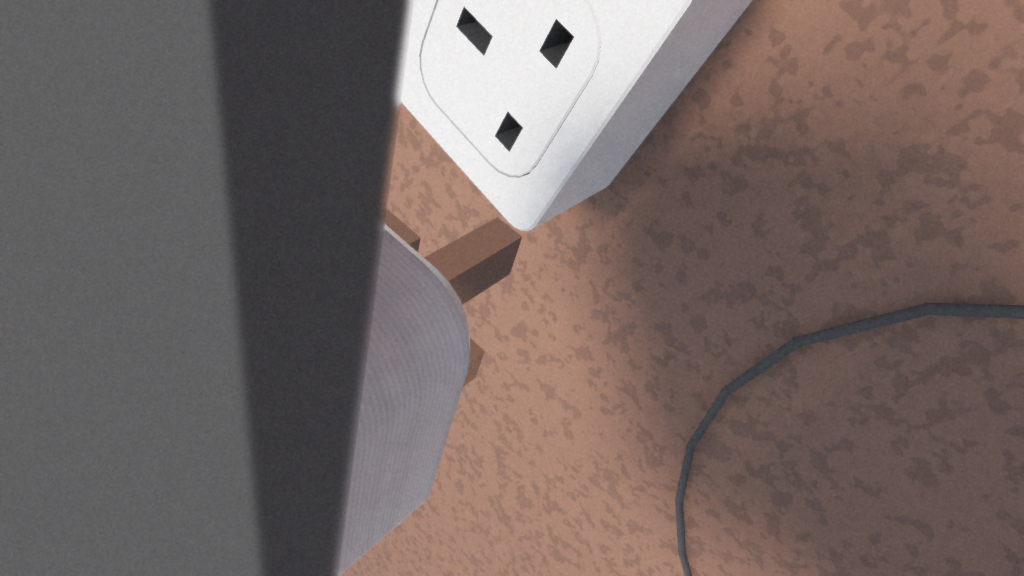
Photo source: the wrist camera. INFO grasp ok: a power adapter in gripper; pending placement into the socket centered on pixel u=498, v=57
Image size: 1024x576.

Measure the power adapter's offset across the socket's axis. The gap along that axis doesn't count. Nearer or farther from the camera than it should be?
nearer
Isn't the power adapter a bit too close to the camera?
Yes
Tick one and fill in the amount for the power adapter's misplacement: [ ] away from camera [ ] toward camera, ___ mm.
Toward camera, 19 mm
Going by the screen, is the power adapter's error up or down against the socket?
The error is down on the screen.
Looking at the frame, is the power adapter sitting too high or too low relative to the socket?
Too low
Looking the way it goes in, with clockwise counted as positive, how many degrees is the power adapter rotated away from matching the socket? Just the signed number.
-13
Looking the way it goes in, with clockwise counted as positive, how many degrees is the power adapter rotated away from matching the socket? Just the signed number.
-13
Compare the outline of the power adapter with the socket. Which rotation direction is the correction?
Clockwise
